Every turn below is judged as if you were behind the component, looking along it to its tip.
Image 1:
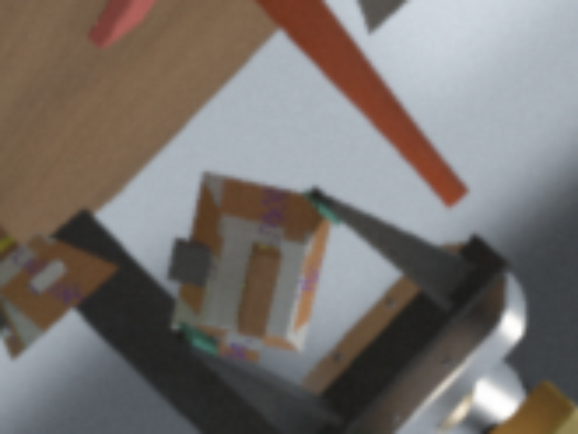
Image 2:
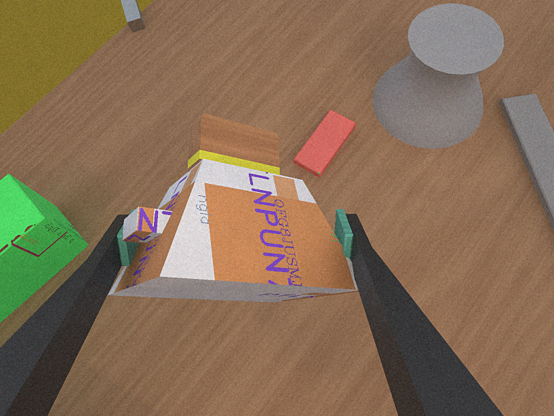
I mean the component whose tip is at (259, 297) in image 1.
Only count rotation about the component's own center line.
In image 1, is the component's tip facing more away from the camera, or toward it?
toward
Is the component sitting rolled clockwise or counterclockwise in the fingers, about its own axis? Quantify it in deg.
31° clockwise
